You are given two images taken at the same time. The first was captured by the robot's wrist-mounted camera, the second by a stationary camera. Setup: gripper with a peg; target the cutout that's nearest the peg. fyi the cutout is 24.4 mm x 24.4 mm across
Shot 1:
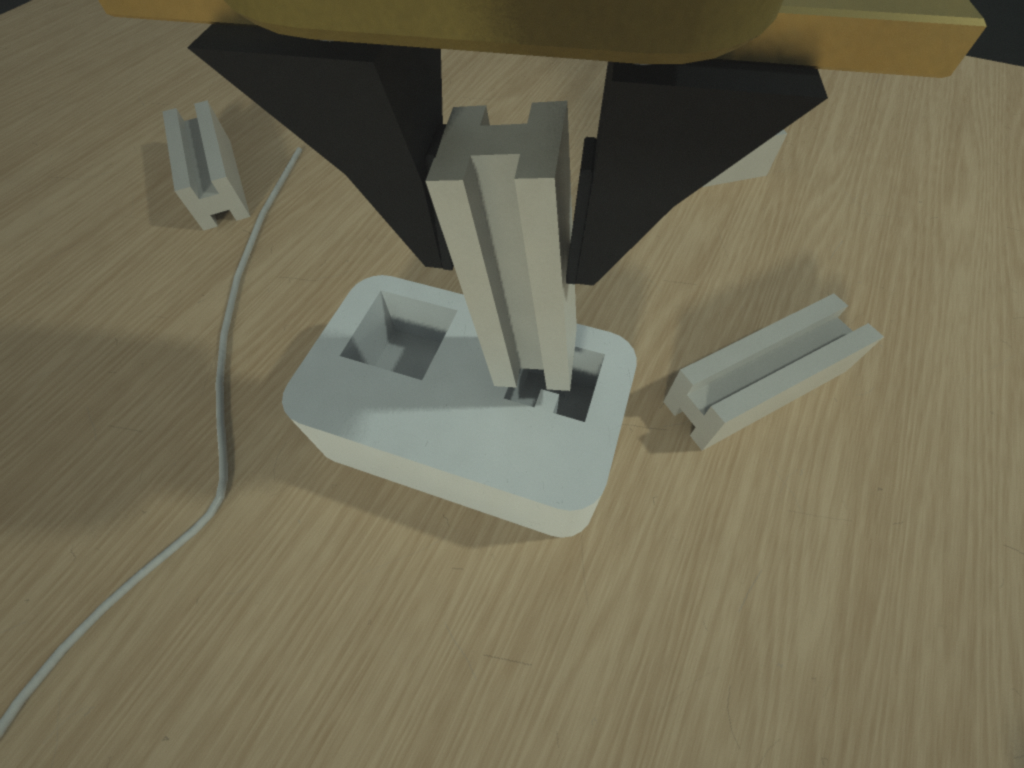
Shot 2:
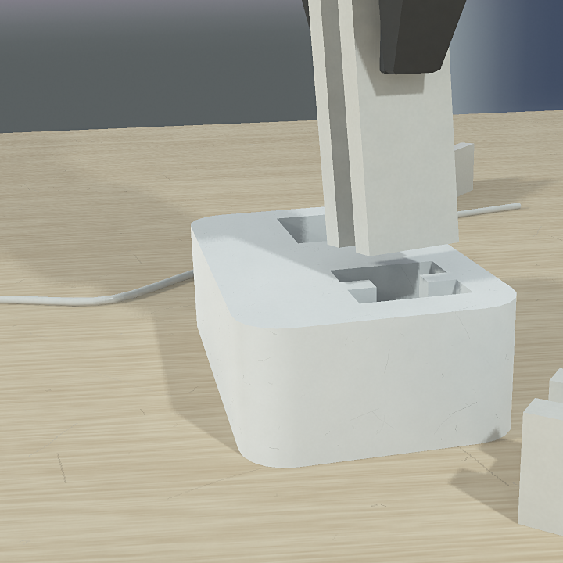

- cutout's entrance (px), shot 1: [555, 375]
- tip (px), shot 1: [536, 356]
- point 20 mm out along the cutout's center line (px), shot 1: [560, 336]
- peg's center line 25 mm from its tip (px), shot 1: [526, 299]
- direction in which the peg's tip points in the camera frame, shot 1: [0.14, 0.51, 0.85]
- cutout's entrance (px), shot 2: [398, 280]
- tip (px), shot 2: [391, 243]
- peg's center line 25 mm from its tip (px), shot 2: [383, 129]
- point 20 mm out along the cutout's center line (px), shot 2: [398, 190]
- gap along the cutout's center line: 6.8 mm
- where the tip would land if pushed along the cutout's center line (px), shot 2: [391, 272]
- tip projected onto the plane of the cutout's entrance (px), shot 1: [535, 369]

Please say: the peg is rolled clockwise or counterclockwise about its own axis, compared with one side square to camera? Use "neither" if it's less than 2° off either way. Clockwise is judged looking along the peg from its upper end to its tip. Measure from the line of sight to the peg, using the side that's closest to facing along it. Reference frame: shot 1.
clockwise

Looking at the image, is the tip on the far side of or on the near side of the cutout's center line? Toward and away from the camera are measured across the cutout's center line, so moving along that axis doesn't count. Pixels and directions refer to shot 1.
far side

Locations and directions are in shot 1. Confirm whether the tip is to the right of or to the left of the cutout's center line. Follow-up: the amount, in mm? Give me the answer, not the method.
6.1 mm left

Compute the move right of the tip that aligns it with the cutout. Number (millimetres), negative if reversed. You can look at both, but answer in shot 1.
6.1

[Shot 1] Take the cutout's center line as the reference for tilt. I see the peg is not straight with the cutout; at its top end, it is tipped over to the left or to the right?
It is tipped to the left.

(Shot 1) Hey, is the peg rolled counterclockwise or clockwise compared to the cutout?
counterclockwise

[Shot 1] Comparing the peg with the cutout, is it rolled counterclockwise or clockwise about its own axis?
counterclockwise
